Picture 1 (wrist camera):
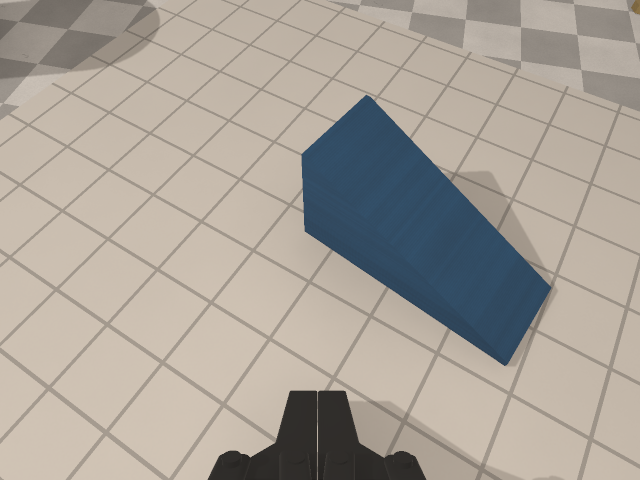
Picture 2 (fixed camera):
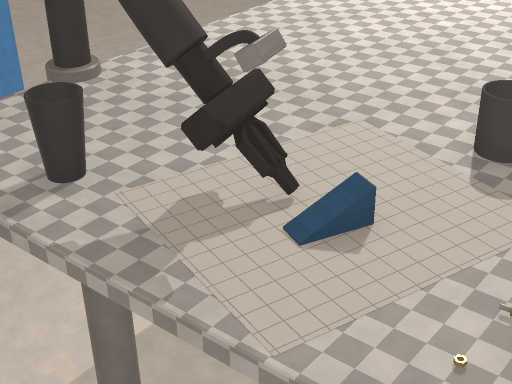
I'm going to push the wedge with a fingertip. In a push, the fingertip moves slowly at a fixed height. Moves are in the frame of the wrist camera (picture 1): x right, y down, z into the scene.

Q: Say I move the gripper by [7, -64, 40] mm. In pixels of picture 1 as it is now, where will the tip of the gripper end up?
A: [335, 212]

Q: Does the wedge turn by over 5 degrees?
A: Yes.
